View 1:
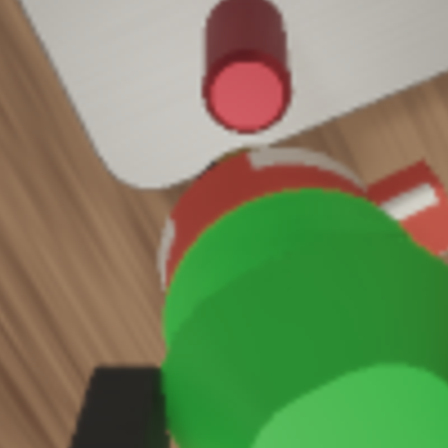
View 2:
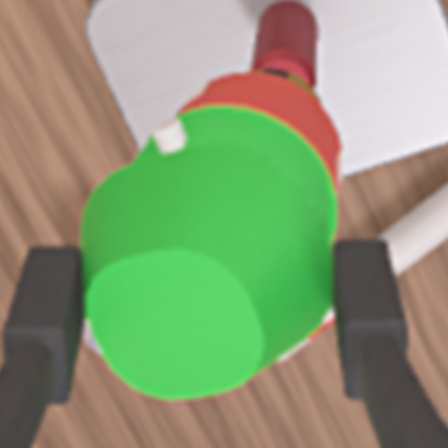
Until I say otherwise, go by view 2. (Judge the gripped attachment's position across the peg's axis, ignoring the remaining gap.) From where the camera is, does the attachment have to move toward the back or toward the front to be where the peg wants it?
back

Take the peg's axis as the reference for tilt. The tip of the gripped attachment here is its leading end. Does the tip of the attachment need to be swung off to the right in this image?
No.

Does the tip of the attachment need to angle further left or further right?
Further left
